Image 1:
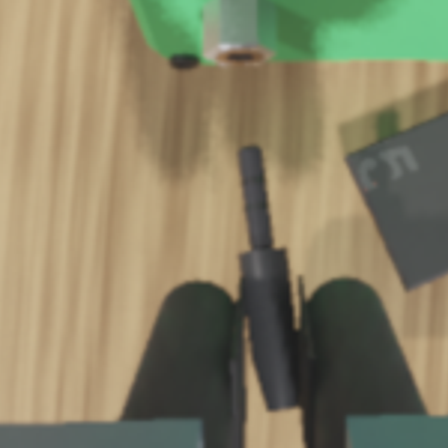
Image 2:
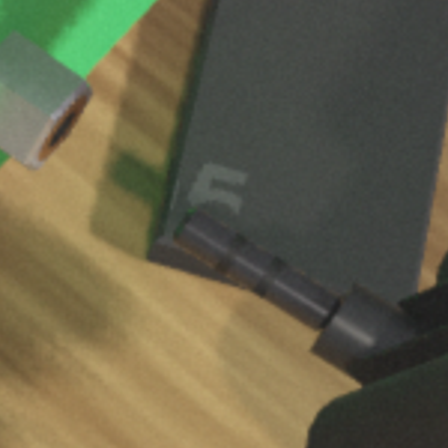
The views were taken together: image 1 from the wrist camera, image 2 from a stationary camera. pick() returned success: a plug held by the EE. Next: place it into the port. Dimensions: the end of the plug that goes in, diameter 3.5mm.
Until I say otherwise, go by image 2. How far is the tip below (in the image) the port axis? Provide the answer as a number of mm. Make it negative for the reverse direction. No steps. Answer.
1

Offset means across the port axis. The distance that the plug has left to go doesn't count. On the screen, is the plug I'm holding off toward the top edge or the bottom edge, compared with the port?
bottom

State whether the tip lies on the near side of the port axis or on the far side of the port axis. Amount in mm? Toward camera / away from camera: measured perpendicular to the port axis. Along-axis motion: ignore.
3 mm to the far side

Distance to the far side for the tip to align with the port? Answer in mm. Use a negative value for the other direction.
-3

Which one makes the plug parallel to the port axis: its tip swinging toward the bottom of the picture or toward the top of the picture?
up

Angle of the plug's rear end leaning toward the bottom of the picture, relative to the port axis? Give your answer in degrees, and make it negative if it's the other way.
-3.0

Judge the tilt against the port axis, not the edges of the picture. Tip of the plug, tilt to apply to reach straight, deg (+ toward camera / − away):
-6.5°

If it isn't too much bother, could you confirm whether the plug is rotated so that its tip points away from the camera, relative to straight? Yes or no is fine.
No
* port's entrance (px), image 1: [240, 57]
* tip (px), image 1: [249, 147]
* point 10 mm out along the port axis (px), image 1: [241, 129]
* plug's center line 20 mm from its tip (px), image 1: [268, 295]
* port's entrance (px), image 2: [62, 128]
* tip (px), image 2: [180, 222]
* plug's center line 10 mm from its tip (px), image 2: [288, 289]
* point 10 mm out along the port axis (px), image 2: [163, 199]
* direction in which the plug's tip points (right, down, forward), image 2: [-0.81, -0.54, 0.23]
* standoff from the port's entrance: 12 mm
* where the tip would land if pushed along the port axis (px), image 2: [62, 139]
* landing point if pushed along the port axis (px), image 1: [247, 63]
